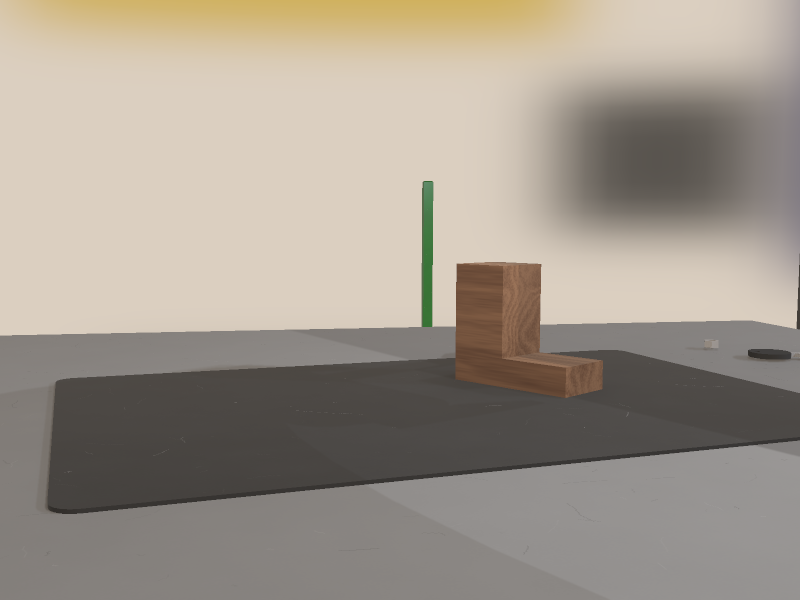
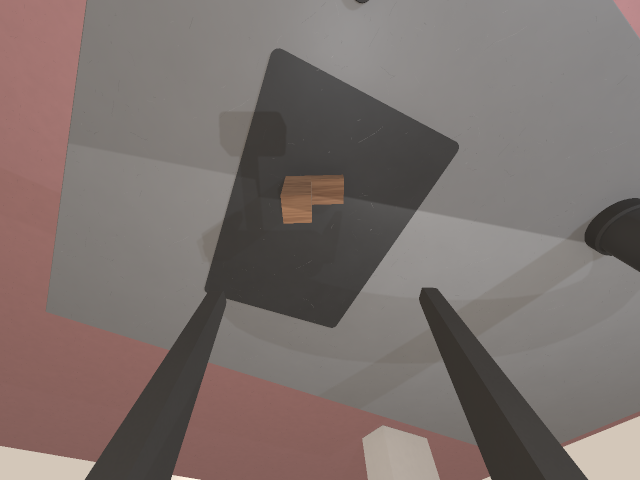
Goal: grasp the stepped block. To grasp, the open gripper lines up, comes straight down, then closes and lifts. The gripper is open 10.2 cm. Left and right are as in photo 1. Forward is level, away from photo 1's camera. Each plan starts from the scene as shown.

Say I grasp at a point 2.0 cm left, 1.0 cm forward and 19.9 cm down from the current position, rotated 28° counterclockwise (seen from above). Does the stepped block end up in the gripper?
No.

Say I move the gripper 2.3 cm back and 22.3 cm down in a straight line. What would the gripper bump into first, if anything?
The stepped block

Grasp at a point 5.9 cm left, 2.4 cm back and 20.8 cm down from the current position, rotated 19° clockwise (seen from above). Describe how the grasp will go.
It slips out as the fingers close.

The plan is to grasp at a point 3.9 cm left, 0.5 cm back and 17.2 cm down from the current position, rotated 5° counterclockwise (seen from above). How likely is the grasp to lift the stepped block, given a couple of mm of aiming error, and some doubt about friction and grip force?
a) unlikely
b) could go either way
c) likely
b

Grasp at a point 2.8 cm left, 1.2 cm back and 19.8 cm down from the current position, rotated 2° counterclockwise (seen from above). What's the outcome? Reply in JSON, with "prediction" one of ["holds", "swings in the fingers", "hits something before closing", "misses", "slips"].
{"prediction": "holds"}

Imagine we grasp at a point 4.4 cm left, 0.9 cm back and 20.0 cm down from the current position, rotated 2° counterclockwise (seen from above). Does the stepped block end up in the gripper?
Yes.

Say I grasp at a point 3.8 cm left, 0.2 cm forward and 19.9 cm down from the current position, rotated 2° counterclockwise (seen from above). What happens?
It's held firmly, and lifts cleanly.

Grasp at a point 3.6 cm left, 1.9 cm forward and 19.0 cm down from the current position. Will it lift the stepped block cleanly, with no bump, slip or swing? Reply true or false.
false
